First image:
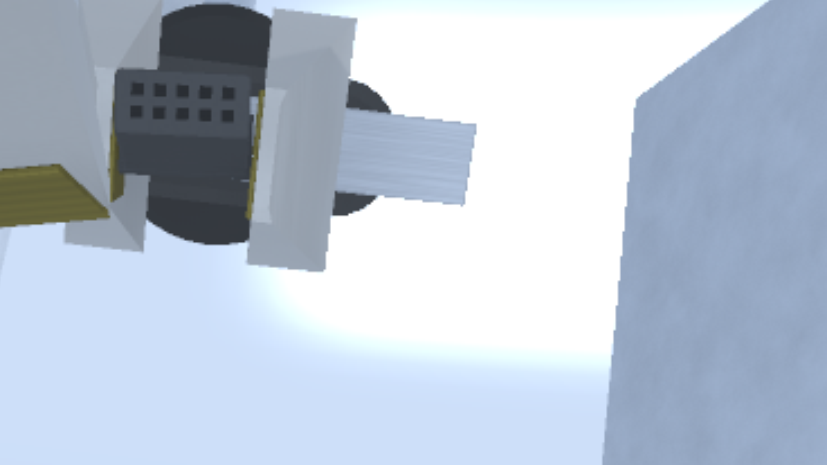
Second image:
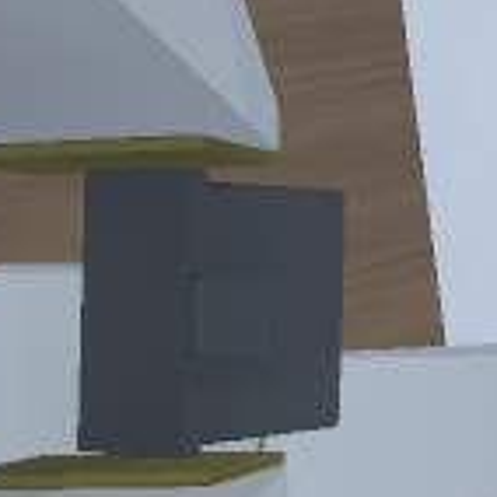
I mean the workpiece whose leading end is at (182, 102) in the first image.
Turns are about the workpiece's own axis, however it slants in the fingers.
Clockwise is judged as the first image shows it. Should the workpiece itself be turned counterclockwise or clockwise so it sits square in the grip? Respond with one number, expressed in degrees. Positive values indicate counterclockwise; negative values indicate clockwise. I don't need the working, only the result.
-4
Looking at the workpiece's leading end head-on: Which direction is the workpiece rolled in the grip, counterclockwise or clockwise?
counterclockwise
